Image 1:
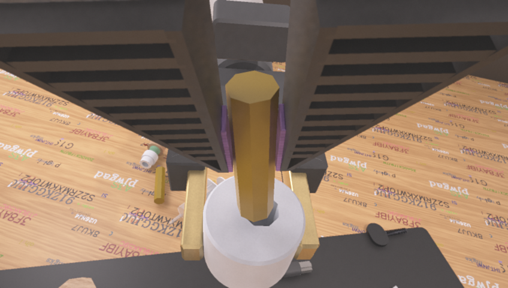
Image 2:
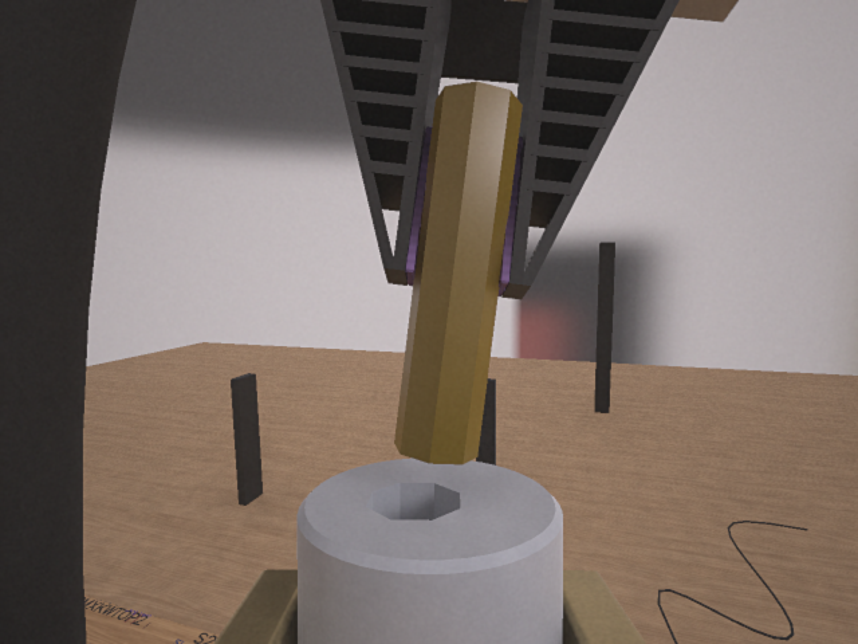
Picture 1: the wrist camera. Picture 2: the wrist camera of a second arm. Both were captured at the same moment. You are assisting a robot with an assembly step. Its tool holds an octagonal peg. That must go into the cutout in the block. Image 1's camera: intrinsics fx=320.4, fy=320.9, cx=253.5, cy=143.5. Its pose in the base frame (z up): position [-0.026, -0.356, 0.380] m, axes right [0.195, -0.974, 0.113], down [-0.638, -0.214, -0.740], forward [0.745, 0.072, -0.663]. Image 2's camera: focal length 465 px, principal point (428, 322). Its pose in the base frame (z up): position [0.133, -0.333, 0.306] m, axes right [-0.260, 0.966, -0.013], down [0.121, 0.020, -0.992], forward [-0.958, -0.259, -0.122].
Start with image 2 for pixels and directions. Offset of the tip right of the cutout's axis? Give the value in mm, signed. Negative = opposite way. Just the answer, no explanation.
3.6

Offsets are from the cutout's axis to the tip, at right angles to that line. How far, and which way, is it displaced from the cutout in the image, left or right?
3.6 mm right

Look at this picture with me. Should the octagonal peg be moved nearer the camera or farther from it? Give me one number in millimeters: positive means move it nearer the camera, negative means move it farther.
+2.8 mm

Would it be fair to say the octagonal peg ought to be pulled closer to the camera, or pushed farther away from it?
pulled

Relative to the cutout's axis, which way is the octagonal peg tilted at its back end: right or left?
right

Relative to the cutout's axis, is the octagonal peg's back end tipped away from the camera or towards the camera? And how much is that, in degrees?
towards, 1.3°

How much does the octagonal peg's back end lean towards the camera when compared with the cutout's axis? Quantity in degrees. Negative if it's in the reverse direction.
1.3
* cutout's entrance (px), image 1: (260, 209)
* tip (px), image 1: (255, 205)
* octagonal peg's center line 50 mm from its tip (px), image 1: (252, 115)
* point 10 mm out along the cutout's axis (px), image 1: (263, 197)
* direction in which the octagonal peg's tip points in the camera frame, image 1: [0.02, 0.68, 0.73]
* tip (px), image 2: (435, 449)
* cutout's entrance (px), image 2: (414, 499)
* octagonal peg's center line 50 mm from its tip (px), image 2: (470, 165)
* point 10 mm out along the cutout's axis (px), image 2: (414, 441)
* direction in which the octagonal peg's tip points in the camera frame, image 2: [-0.12, 0.99, 0.04]
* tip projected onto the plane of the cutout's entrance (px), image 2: (435, 493)
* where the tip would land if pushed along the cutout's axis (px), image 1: (253, 215)
